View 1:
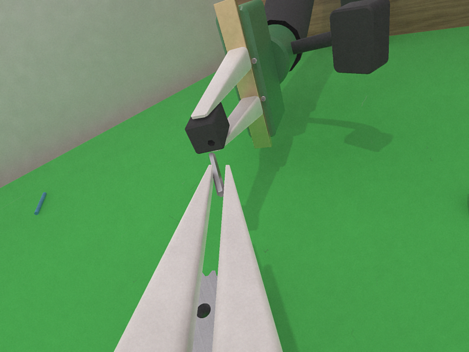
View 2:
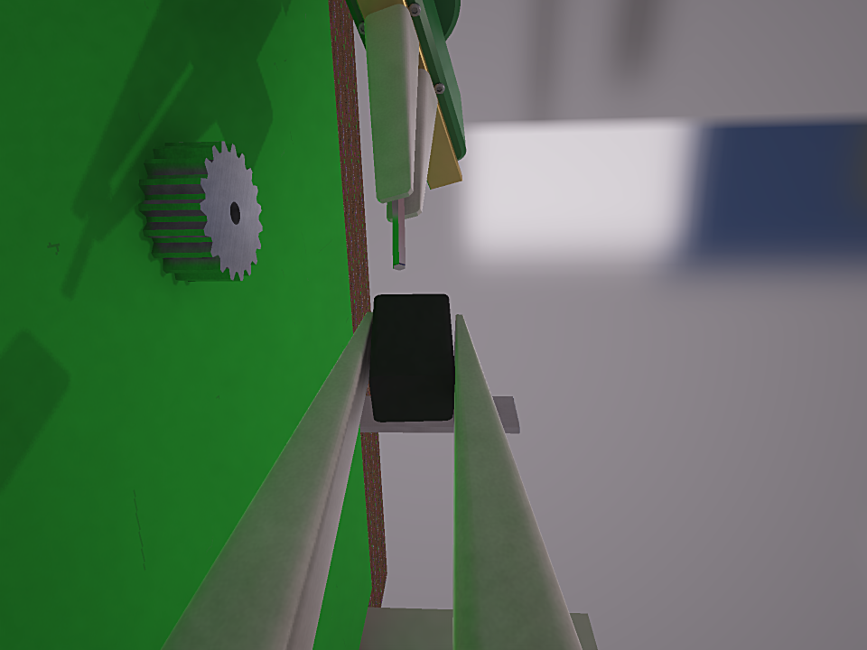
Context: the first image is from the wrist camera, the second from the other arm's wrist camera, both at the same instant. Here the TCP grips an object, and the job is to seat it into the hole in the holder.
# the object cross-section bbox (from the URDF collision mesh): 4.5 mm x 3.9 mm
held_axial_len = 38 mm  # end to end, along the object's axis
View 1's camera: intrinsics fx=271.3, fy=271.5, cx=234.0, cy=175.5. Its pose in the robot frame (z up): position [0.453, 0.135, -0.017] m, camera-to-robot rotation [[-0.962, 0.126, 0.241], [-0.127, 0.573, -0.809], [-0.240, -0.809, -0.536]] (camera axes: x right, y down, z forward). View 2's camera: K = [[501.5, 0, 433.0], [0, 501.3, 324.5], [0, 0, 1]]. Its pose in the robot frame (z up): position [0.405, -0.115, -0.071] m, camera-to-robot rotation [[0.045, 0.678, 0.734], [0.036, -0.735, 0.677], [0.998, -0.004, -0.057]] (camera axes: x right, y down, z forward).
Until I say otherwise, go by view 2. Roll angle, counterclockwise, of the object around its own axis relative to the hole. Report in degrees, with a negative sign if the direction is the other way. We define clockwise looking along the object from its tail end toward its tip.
1
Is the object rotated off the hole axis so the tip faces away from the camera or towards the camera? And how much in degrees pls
18° away
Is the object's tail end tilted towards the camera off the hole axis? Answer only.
Yes
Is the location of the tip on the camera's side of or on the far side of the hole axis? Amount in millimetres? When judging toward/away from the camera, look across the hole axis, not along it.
3.1 mm to the camera's side
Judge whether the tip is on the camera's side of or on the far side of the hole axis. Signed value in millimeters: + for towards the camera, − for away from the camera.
3.1
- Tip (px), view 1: (211, 155)
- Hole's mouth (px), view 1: (211, 143)
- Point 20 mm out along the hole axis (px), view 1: (205, 161)
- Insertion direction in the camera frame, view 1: [0.11, -0.63, 0.77]
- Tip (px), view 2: (399, 267)
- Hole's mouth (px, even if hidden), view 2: (398, 308)
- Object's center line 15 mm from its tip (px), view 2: (398, 226)
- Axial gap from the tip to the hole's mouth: 14.6 mm
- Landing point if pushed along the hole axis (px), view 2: (398, 301)
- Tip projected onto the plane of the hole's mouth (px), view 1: (215, 141)
